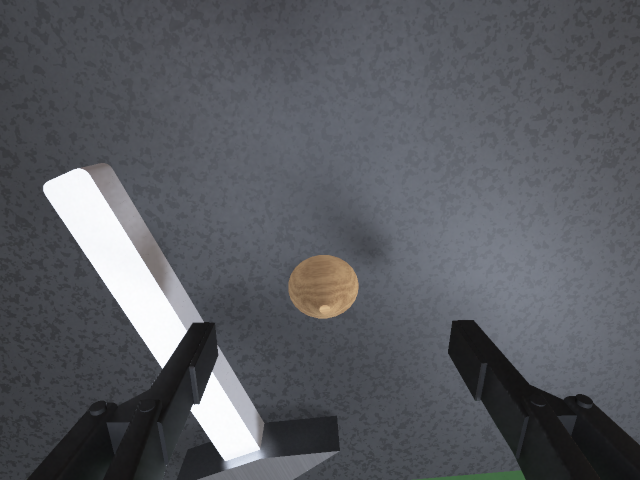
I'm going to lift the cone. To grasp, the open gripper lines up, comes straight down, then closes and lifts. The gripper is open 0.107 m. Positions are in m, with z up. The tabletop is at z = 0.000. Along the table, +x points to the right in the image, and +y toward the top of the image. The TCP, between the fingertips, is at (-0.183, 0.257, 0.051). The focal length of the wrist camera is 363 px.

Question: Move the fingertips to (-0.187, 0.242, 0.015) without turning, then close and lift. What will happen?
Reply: It slips out as the fingers close.

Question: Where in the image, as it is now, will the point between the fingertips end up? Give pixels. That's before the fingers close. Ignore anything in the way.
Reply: (324, 322)

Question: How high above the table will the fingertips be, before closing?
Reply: 0.015 m

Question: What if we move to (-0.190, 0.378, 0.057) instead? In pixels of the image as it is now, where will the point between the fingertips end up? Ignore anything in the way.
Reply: (318, 34)

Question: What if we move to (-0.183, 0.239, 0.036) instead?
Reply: (331, 350)

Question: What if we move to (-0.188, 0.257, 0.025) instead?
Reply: (321, 309)

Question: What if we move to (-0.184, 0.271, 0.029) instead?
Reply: (330, 288)

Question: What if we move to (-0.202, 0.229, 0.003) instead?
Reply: (298, 331)

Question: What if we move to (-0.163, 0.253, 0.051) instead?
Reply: (378, 344)
